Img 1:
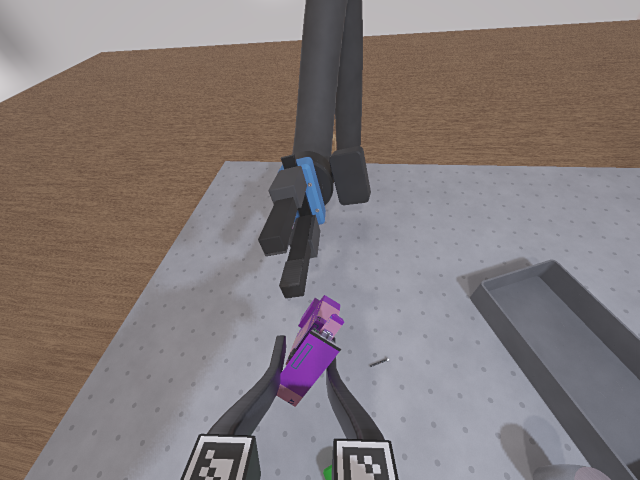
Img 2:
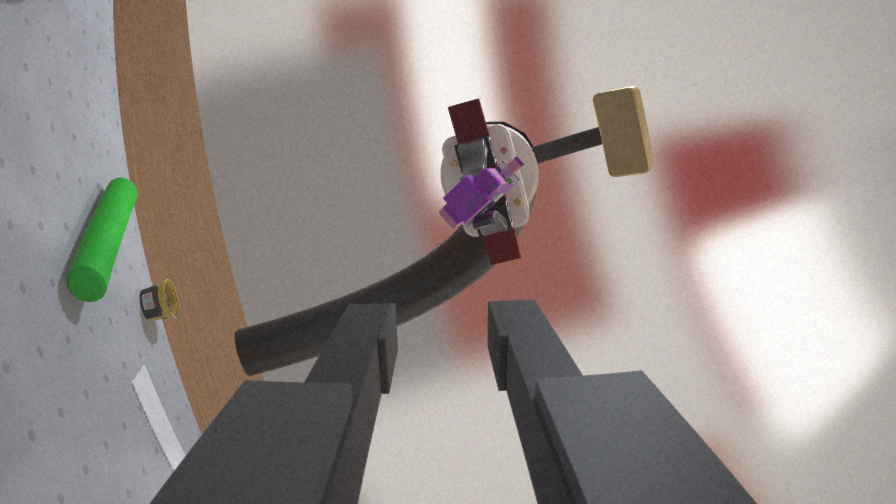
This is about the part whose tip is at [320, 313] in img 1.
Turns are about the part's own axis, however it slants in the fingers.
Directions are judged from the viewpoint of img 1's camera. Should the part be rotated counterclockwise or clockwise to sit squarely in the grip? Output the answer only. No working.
counterclockwise

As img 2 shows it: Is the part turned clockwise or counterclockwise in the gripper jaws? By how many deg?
counterclockwise, 29.3°
